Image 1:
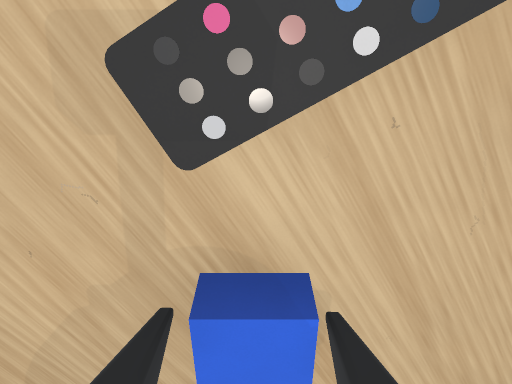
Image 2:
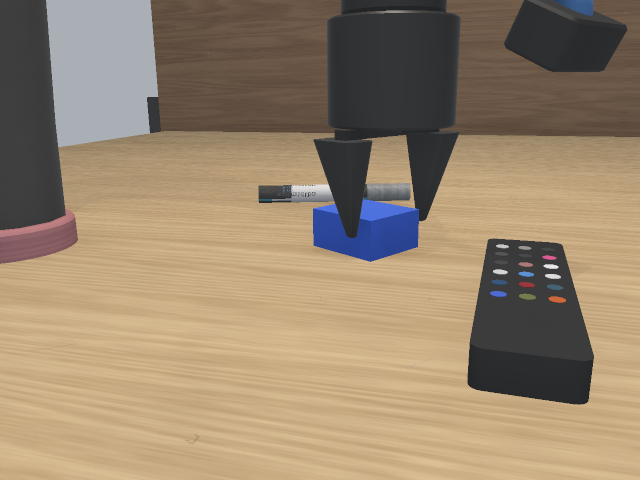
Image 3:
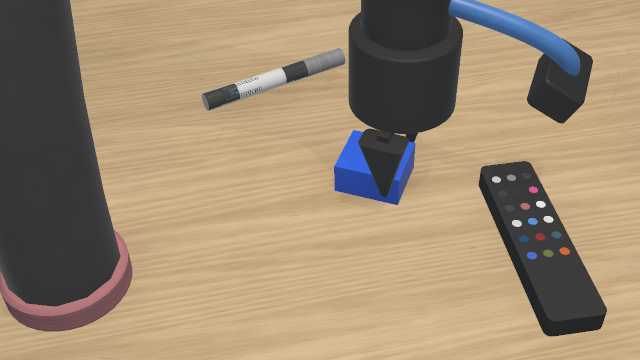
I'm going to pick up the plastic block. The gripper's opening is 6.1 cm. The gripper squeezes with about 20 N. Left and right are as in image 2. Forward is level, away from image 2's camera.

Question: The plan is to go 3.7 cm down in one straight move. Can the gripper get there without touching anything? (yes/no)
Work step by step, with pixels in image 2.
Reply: Path of the gripper's tip: [388, 228] to [387, 281]
Height above the table: 1.5 cm to -2.1 cm
After 1.6 cm, a finger hits the table at [353, 260].
Answer: no
